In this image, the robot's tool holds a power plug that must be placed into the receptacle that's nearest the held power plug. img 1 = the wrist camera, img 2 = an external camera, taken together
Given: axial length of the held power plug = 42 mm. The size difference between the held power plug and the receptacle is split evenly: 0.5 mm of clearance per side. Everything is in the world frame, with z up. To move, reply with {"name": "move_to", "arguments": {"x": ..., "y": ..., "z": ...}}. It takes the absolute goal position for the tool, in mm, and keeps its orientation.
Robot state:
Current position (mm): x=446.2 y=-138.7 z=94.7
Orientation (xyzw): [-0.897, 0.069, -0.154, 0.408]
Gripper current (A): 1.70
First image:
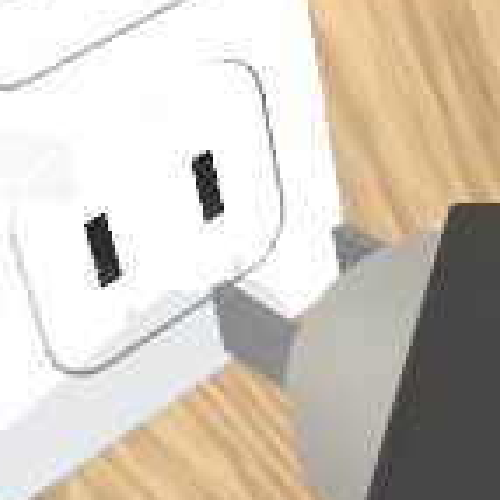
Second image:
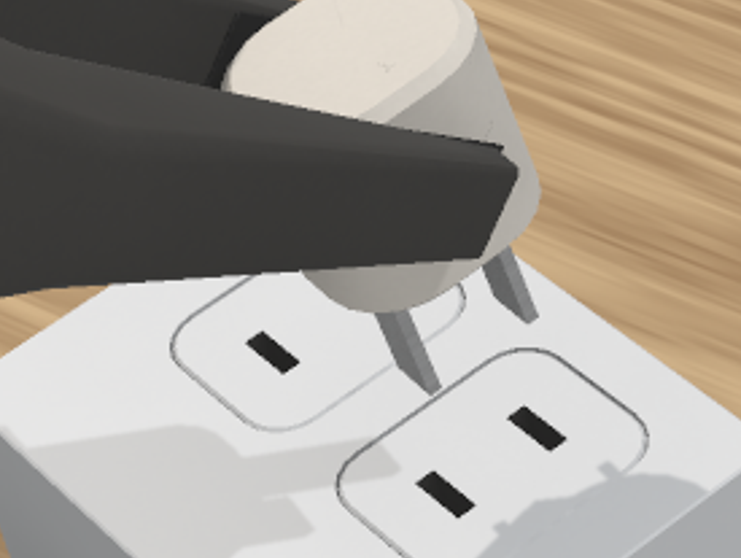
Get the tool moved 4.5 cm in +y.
{"name": "move_to", "arguments": {"x": 446.2, "y": -93.7, "z": 94.7}}
